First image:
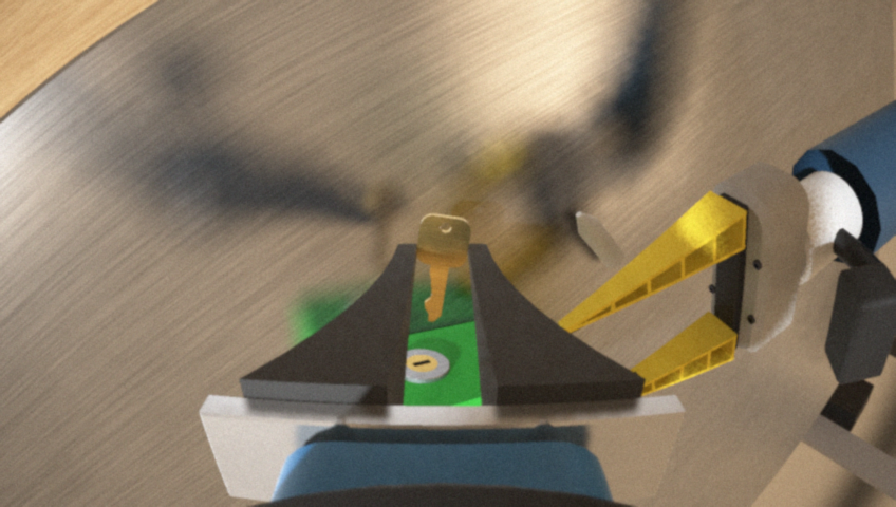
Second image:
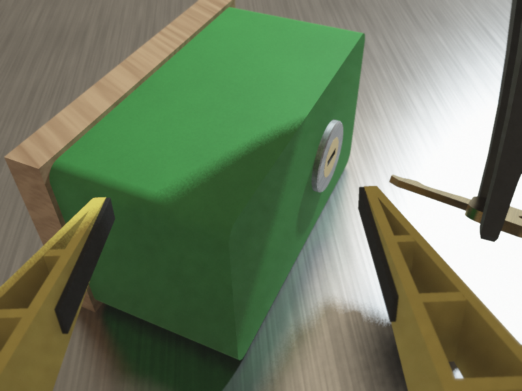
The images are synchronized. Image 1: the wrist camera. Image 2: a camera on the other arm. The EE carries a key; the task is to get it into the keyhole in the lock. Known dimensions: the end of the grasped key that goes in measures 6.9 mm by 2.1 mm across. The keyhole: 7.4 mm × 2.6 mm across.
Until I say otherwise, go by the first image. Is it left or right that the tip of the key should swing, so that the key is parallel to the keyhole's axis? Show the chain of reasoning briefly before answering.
Tip at (430, 320)
30 mm back along its center line: (442, 246)
If it were straight, that would be at (435, 247)
The difference has a component of 7.6 px right
At about 2.74 px/mm, that's 7.6 / 2.74 = 2.8 mm
Its back end leans asin(2.8 / 30) = 5° that way, so its tip points left
Final answer: right
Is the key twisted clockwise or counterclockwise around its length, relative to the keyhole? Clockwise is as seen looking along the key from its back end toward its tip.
clockwise
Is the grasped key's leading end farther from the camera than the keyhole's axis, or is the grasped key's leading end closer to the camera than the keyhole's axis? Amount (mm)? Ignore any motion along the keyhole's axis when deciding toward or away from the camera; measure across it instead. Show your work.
The first image: tip at (430, 320), keyhole at (421, 363)
The second image: tip at (390, 178), keyhole at (331, 157)
Let g be the gap along the axis, d the offset away from the first image's camera, and s the offset to the right in the first image
s ≈ 2.7 mm
In the first image it looks 16.8 mm out along the axis: 0.84 g + 0.54 d = 16.8
In the second image it looks 1.2 mm across the axis (down is positive): 0.98 d + 0.22 s = 1.2
Solving: g = 19.6 mm, d = 0.6 mm
Final answer: 0.6 mm farther
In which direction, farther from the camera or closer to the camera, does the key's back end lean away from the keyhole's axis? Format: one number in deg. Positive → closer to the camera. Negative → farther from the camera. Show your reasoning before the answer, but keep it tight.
If it were straight, the key would be seen about 62° from end-on
It's seen about 65° from end-on
Its back end leans 65 - 62 = 3° farther from the camera, so its tip points closer to the camera
Final answer: -3
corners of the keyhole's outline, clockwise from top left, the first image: (412, 363), (428, 359), (431, 362), (414, 366)
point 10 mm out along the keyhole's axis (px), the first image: (422, 341)
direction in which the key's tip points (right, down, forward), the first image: [-0.15, 0.94, 0.29]
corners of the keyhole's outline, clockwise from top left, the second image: (335, 147), (334, 153), (326, 167), (327, 161)
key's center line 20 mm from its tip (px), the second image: (458, 201)
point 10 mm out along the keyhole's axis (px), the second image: (362, 166)
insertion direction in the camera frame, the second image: [-0.91, -0.28, 0.31]
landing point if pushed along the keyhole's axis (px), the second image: (328, 160)
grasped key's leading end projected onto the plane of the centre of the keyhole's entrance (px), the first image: (428, 362)
